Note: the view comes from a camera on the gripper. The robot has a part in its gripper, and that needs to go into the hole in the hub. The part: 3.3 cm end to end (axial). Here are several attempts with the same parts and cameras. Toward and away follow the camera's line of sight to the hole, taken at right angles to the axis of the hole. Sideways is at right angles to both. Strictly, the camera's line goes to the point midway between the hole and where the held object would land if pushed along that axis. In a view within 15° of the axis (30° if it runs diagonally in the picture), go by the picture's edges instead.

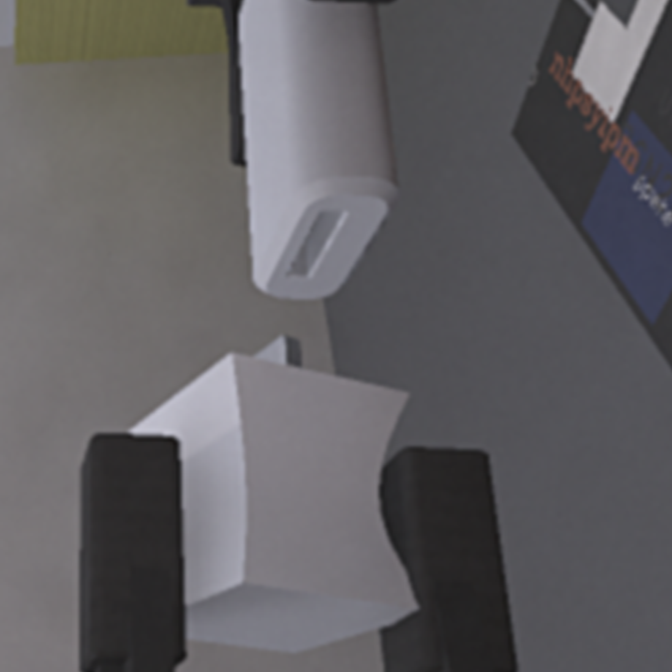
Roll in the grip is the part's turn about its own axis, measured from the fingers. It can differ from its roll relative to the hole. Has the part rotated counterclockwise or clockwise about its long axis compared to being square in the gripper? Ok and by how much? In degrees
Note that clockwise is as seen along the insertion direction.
clockwise, 19.0°

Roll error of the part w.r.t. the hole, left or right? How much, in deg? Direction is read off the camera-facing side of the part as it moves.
right, 19.3°

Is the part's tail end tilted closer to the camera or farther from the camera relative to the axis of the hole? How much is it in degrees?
0.0°

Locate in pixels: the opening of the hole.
(314, 246)

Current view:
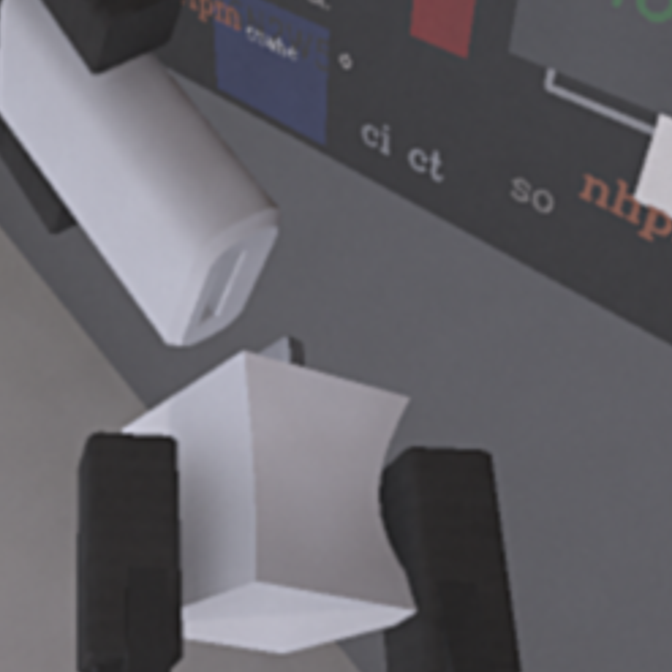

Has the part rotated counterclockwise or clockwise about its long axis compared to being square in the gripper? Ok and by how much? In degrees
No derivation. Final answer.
clockwise, 23.6°

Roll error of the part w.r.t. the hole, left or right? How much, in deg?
right, 23.6°

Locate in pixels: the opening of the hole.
(220, 290)

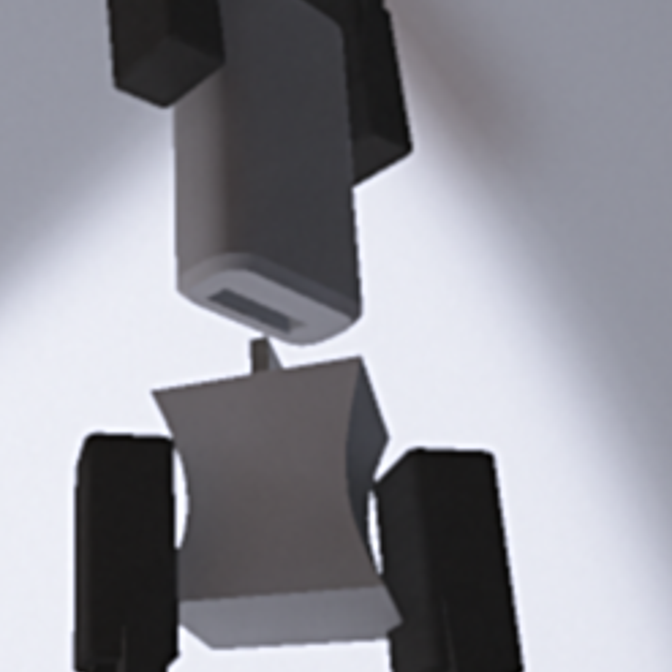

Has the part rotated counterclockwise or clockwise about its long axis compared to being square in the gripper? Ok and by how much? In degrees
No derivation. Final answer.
counterclockwise, 27.8°

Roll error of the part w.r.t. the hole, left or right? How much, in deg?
right, 30.3°

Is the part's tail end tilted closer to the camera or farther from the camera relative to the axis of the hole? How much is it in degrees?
closer, 0.6°

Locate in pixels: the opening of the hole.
(258, 312)

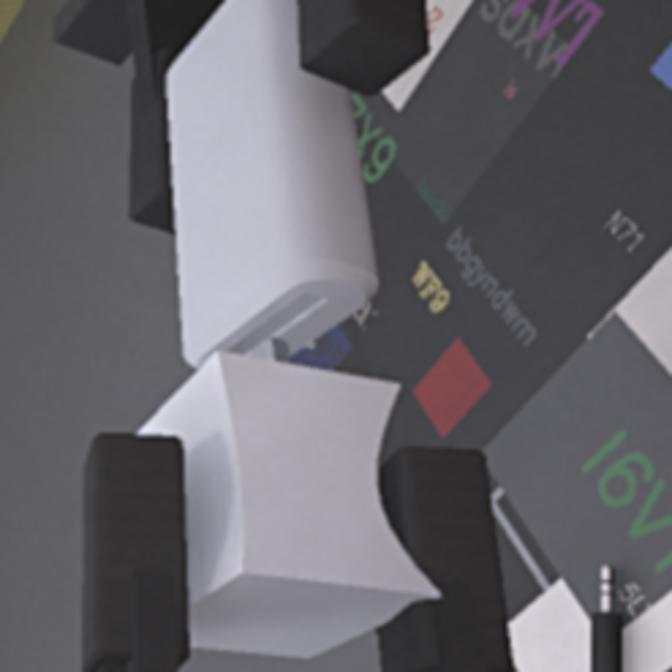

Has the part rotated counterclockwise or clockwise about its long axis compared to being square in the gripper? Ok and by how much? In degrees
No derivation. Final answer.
clockwise, 16.3°

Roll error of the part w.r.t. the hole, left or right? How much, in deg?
left, 6.4°

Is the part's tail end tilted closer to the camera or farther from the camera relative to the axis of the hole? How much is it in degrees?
closer, 1.9°

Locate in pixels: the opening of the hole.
(272, 328)

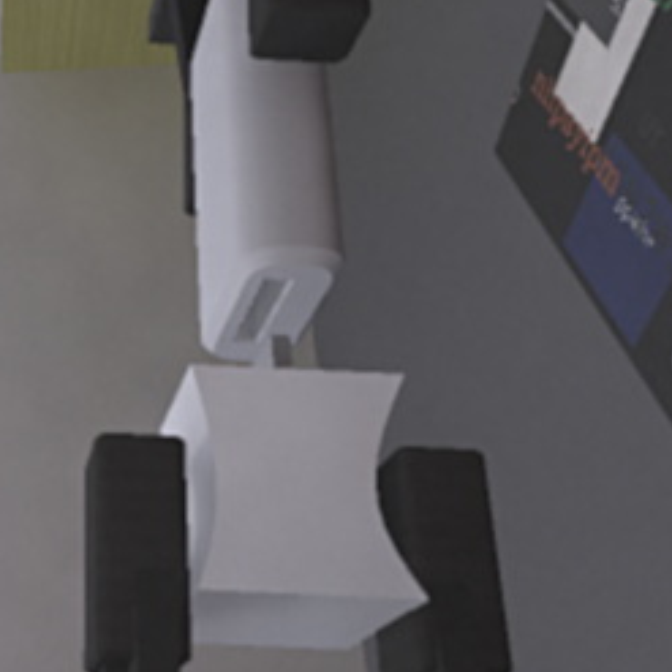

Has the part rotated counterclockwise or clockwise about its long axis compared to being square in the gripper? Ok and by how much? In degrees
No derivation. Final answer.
0.0°

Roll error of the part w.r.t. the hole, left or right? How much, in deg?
0.0°

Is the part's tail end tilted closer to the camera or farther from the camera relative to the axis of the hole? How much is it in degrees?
0.0°

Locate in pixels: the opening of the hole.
(261, 312)

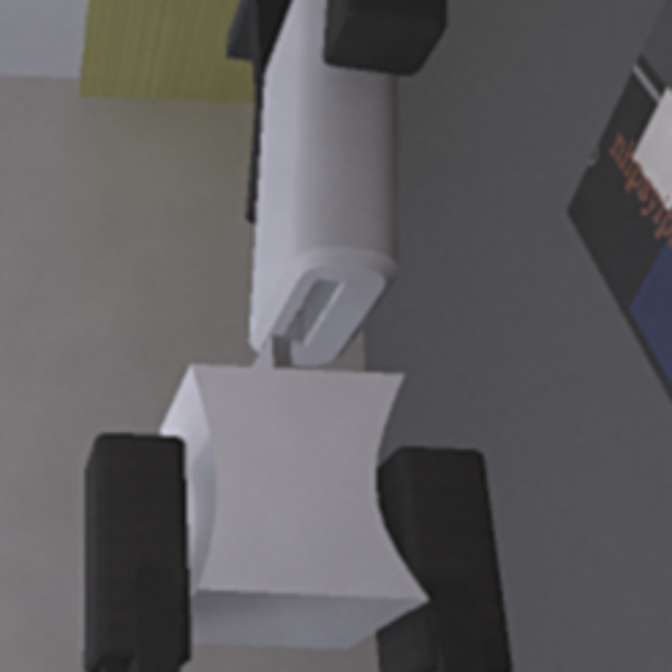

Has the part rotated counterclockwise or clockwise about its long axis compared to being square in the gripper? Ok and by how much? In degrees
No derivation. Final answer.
0.0°

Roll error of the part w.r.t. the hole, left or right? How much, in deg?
0.0°

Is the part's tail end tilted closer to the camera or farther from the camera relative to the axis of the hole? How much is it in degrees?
farther, 2.6°

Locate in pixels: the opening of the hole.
(310, 314)
